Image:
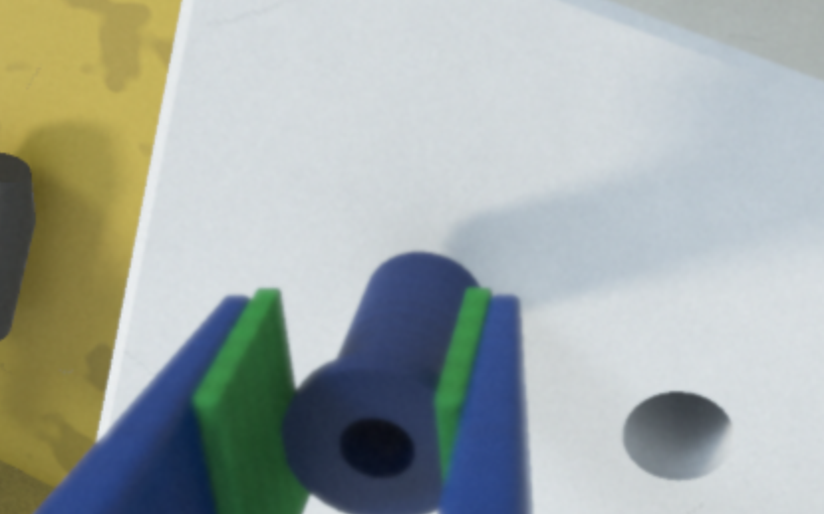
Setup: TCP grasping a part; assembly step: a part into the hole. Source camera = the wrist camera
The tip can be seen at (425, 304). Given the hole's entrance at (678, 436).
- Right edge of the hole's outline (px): (733, 445)
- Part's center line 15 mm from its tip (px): (391, 407)
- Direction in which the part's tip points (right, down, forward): [0.02, -0.53, 0.85]
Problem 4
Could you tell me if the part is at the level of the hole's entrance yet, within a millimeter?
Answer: No
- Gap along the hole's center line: 3.9 mm
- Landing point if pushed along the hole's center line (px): (433, 280)
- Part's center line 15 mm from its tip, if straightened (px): (390, 409)
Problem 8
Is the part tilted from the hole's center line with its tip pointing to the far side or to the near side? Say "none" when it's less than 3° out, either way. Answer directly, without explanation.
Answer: none
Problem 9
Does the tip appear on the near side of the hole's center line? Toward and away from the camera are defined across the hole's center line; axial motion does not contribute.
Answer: Yes
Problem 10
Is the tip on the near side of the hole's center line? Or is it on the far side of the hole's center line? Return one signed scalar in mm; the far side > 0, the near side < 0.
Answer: -12.6
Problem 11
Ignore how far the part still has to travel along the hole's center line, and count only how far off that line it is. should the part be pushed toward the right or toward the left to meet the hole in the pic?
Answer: toward the right
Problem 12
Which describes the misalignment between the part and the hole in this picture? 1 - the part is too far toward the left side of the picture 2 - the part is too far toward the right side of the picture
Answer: 1
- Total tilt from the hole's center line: 1°
